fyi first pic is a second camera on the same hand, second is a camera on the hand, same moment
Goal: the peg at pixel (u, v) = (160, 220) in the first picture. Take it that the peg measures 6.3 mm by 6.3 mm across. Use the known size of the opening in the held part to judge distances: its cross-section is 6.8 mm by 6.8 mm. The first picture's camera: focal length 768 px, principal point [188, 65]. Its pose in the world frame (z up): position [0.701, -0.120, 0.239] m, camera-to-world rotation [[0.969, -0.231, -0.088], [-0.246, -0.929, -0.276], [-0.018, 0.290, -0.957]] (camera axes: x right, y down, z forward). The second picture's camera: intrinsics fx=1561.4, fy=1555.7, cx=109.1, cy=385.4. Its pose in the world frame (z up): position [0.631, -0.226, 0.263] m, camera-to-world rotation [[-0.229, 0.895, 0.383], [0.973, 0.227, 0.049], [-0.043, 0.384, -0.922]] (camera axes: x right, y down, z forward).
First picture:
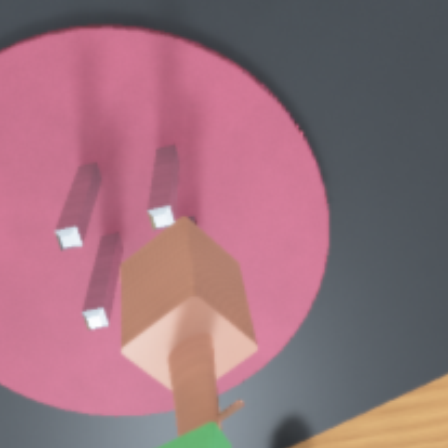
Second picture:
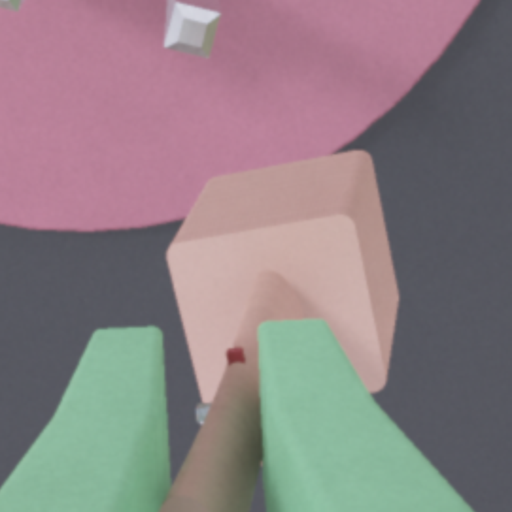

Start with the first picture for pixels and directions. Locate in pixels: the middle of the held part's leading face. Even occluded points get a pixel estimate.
[180, 264]
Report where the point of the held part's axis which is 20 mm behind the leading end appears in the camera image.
[188, 337]
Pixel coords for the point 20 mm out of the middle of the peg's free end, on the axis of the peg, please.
[156, 259]
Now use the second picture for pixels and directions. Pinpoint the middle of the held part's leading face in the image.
[302, 242]
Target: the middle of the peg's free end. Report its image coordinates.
[192, 32]
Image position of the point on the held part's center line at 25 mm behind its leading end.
[273, 326]
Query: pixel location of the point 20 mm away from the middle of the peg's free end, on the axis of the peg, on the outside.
[193, 60]
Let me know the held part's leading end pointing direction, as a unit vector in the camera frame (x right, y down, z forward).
[0.22, -0.40, 0.89]
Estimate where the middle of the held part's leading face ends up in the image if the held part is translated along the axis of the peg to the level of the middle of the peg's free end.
[276, 134]
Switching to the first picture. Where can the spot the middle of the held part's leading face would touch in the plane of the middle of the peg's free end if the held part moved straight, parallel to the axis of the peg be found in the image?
[185, 164]
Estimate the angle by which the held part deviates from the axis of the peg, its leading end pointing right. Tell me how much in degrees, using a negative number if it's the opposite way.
-6.6
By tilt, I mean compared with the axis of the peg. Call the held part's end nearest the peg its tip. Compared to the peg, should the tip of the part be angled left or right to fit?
Right.
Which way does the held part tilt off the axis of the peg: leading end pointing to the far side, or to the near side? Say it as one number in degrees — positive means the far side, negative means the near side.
-7.8
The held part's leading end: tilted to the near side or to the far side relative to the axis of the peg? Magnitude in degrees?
Near side, 7.8°
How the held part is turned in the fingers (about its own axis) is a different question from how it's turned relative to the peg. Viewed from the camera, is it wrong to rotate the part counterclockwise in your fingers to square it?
Yes
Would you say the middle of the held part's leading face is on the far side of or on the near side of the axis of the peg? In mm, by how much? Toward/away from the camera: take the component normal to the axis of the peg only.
Near side, 17.4 mm
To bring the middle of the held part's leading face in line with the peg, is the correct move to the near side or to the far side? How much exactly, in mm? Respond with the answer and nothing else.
Far side, 17.4 mm
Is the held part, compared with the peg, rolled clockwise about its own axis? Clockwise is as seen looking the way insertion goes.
No
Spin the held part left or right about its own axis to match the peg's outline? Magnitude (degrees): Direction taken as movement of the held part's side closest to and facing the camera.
Right, 27.5°
